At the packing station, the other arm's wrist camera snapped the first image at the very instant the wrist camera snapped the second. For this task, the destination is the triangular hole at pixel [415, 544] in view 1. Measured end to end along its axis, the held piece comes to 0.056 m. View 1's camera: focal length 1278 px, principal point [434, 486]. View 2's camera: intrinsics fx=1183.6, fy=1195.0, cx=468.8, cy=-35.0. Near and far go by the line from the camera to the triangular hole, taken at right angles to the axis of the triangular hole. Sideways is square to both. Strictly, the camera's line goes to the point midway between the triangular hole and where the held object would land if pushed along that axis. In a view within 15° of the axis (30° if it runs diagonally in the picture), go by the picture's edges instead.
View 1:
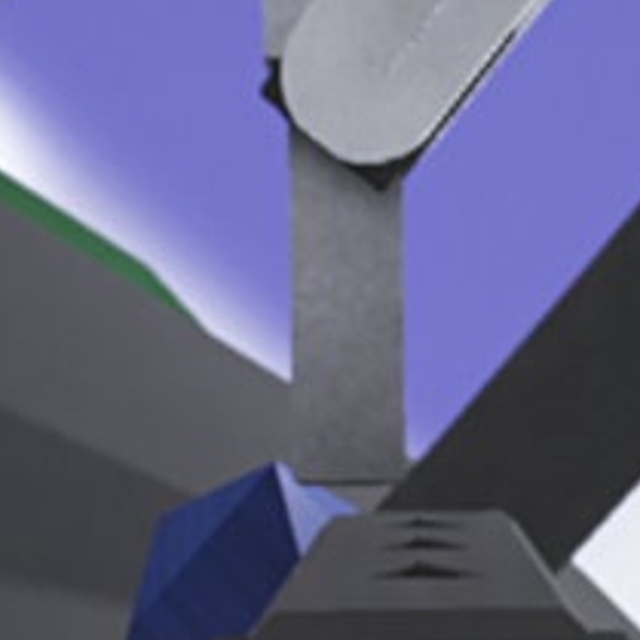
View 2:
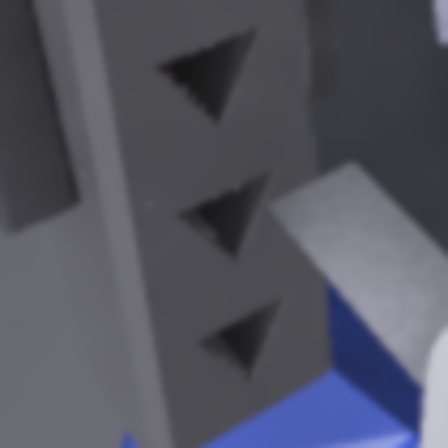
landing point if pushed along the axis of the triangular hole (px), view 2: [280, 171]
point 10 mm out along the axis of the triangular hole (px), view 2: [279, 269]
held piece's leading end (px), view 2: [310, 201]
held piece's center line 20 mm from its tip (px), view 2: [421, 325]
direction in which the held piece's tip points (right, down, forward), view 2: [-0.62, -0.46, 0.64]
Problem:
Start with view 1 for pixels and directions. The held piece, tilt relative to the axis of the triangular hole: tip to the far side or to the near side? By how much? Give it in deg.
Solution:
near side, 4°
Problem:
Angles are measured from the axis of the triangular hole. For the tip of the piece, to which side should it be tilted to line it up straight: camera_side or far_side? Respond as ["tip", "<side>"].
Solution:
["tip", "far_side"]
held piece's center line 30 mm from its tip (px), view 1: [346, 176]
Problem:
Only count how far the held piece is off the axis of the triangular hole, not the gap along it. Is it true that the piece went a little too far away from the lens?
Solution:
No
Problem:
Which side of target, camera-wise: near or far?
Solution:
Near.
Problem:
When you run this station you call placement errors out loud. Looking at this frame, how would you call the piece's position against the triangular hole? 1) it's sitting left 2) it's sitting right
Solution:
1
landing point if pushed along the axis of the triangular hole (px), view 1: [351, 548]
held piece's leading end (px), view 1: [350, 485]
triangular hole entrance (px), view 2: [232, 216]
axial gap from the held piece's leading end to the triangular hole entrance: 6.2 mm
